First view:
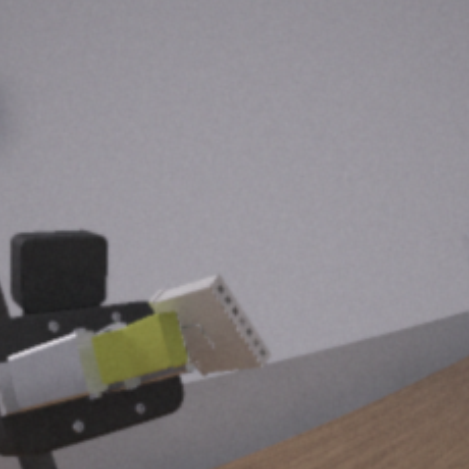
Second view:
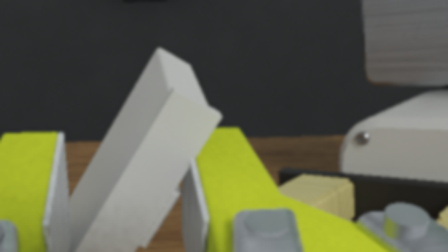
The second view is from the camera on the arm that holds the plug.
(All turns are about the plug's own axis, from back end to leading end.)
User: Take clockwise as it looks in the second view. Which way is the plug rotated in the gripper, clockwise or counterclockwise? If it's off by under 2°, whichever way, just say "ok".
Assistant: clockwise
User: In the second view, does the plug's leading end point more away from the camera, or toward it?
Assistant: away
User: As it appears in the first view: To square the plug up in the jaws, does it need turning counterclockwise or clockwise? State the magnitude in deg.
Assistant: clockwise, 31°
